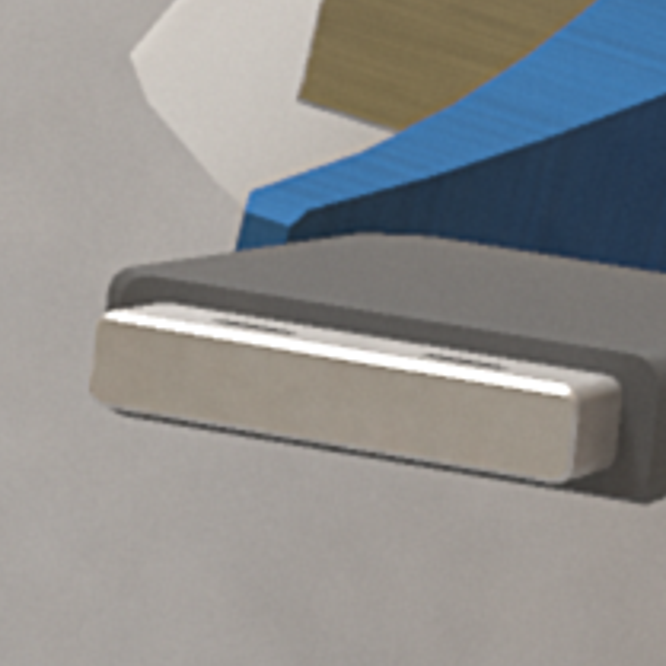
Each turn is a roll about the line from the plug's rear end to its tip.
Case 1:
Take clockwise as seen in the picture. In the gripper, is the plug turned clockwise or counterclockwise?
counterclockwise
